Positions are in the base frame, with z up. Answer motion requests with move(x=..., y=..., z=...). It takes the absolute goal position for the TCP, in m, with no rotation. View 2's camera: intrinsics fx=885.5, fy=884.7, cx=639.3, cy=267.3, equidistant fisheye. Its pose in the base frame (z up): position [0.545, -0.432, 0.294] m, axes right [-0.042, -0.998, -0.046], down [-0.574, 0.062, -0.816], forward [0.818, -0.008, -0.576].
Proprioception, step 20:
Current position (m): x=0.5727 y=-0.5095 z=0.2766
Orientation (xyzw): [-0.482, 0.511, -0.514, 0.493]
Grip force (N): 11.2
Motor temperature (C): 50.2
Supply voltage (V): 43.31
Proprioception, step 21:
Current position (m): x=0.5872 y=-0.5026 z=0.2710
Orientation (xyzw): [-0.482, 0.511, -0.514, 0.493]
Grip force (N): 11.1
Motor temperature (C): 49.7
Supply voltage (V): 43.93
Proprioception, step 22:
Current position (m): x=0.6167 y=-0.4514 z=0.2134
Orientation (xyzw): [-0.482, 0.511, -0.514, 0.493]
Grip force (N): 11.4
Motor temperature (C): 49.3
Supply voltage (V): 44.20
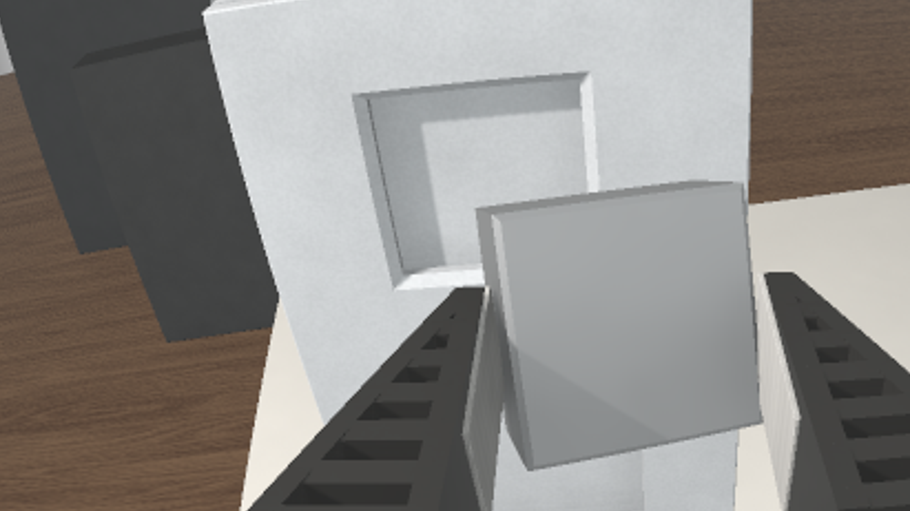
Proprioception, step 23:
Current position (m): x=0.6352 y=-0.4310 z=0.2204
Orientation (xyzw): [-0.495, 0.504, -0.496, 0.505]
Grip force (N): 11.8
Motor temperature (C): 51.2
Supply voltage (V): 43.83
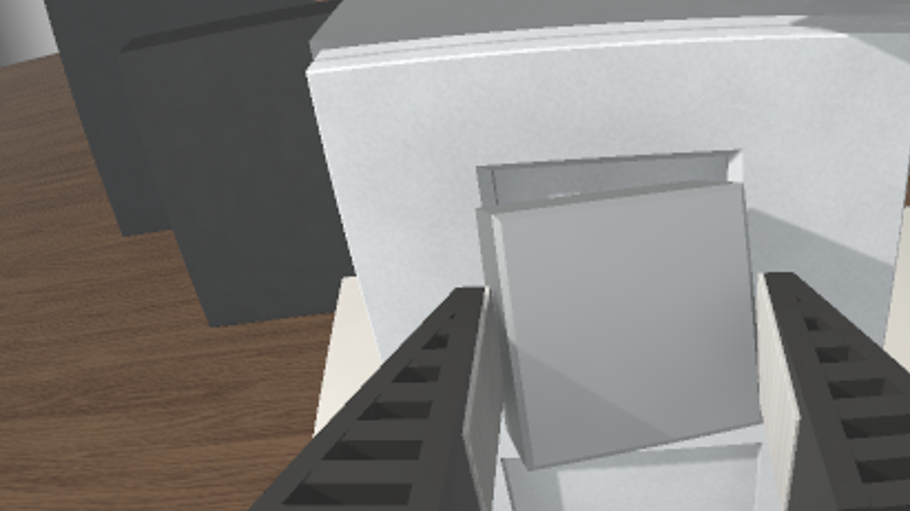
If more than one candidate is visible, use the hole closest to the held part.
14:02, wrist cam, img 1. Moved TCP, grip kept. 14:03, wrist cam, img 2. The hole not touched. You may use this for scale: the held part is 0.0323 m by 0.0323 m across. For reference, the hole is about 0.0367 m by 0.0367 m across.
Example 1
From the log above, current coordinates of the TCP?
x=0.6352 y=-0.4310 z=0.2204
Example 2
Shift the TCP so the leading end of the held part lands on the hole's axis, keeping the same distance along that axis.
move(x=0.6352, y=-0.4338, z=0.2159)
